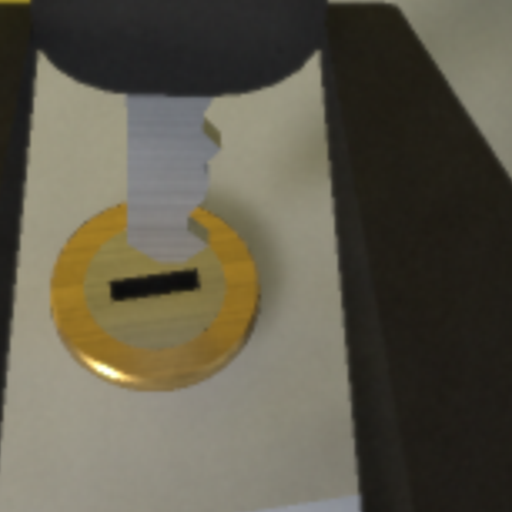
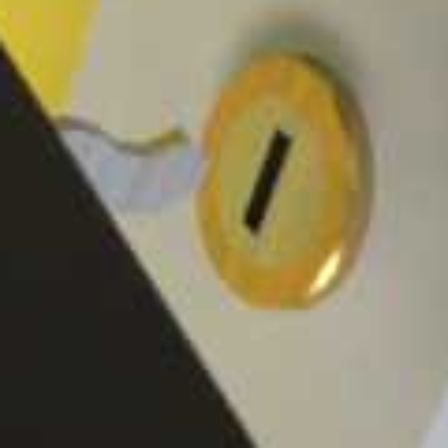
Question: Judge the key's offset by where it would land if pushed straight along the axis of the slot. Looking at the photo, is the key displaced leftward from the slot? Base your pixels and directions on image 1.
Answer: No
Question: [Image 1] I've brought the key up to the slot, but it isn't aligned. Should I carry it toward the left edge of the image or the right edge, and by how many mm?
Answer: The left edge, 1.7 mm
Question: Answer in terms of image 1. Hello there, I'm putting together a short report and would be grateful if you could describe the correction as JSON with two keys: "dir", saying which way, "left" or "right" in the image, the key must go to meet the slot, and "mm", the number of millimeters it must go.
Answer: {"dir": "left", "mm": 1.7}
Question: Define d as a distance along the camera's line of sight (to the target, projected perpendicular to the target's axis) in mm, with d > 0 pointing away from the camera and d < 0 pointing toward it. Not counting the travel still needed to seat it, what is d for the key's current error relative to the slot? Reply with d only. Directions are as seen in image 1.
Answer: -1.2
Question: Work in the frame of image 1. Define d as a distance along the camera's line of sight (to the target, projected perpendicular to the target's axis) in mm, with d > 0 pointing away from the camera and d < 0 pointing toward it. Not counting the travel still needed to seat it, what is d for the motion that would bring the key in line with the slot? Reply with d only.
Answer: 1.2
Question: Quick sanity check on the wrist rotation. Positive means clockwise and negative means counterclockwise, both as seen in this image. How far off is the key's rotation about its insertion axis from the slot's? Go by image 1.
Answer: 9°
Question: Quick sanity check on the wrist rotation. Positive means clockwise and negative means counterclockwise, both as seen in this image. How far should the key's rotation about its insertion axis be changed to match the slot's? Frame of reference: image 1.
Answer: -9°
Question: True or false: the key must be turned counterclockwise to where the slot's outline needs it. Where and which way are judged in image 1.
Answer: True
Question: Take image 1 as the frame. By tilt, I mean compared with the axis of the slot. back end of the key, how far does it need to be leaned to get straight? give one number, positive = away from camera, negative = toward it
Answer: -3°
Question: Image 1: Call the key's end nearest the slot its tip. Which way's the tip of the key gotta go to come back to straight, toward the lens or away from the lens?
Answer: Away
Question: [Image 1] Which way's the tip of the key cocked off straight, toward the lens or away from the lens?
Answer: Toward
